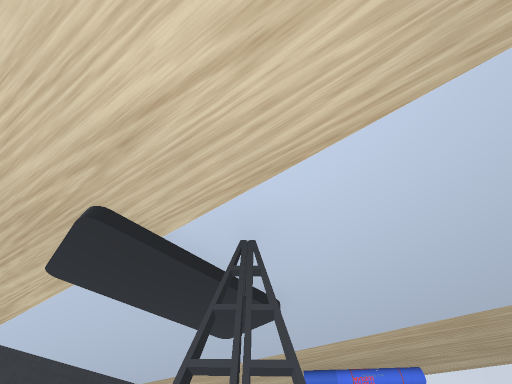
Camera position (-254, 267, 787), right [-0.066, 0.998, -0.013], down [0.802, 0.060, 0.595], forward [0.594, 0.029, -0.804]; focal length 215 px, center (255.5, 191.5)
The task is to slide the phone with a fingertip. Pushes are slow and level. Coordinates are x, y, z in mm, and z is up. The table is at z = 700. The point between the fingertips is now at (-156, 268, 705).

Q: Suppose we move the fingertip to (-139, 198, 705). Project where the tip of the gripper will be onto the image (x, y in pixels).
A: (133, 254)

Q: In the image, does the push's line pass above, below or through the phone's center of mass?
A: Above it

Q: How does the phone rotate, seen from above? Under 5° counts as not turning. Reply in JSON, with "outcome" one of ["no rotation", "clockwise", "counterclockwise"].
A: {"outcome": "counterclockwise"}
